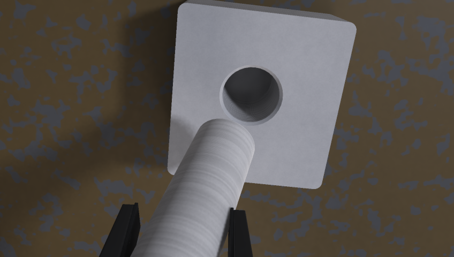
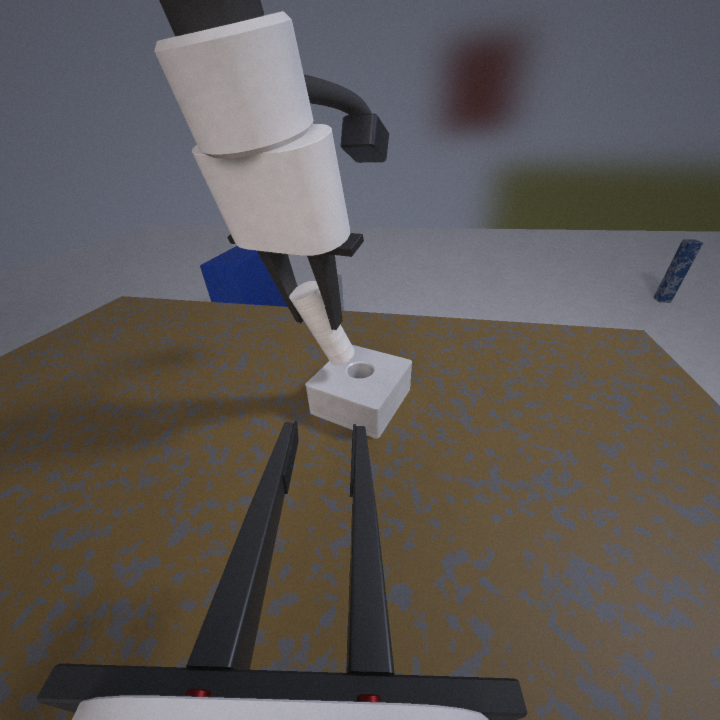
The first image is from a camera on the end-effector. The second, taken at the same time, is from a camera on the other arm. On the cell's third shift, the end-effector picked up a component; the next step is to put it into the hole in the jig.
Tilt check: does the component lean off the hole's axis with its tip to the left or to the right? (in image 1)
Right

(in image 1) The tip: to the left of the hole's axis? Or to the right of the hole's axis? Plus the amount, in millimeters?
Left, 13.6 mm

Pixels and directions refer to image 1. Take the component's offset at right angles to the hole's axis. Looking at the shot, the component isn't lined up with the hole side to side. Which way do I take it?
Right

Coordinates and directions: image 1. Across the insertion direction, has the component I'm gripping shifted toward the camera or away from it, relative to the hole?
It has shifted away from the camera.

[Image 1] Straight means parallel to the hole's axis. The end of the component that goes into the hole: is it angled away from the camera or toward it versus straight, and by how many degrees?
Toward the camera, 14°

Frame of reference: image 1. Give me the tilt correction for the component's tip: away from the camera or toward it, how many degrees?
Away from the camera, 14°
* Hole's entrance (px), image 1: (251, 96)
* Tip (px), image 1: (225, 143)
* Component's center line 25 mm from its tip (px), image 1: (208, 182)
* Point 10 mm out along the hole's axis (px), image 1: (252, 102)
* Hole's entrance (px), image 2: (360, 369)
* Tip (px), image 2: (342, 355)
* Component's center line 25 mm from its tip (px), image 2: (331, 336)
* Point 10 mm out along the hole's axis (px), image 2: (359, 361)
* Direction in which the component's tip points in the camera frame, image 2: [0.37, 0.68, 0.64]
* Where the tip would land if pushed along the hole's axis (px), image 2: (343, 375)
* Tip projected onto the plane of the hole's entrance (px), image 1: (225, 124)

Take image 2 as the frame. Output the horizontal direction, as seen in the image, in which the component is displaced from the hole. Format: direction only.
left

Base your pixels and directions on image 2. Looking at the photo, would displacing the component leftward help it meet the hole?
No
